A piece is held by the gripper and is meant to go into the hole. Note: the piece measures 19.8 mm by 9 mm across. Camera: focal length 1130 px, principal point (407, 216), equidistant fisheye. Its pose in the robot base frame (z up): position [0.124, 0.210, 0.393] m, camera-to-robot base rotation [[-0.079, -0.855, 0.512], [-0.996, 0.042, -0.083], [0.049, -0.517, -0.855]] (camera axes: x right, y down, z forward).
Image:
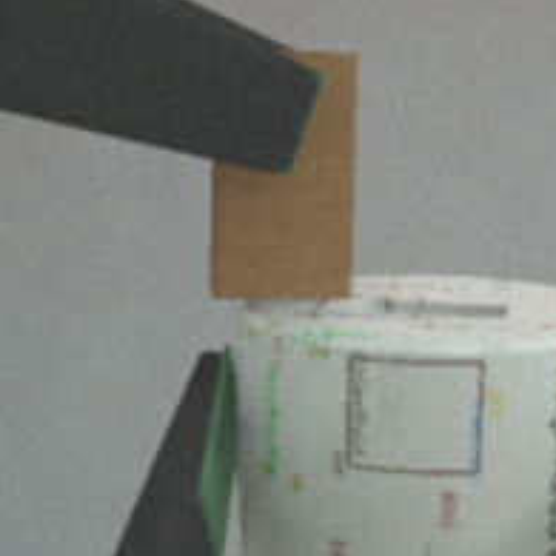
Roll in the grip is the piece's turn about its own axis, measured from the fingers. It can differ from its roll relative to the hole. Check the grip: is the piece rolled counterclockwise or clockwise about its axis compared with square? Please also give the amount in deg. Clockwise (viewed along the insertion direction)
counterclockwise, 20°
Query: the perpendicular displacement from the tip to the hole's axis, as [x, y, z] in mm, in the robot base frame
[-1.7, -22.4, 0.0]
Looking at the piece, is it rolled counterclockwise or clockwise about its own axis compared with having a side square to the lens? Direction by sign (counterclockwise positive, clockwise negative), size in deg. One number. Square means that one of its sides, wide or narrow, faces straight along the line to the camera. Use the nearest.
8
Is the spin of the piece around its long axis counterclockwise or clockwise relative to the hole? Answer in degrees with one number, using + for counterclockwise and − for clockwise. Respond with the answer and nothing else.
20
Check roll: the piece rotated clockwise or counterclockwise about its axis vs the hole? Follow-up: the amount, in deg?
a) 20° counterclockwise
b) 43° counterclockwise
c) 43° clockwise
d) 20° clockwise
a
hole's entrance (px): (435, 308)
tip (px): (279, 295)
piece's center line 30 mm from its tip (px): (284, 86)
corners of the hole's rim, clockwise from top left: (368, 299), (508, 305), (506, 318), (358, 311)
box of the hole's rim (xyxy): [358, 299, 508, 318]
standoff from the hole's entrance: 1.5 mm
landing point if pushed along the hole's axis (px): (279, 305)
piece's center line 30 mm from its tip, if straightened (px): (283, 86)
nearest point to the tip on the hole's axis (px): (435, 298)
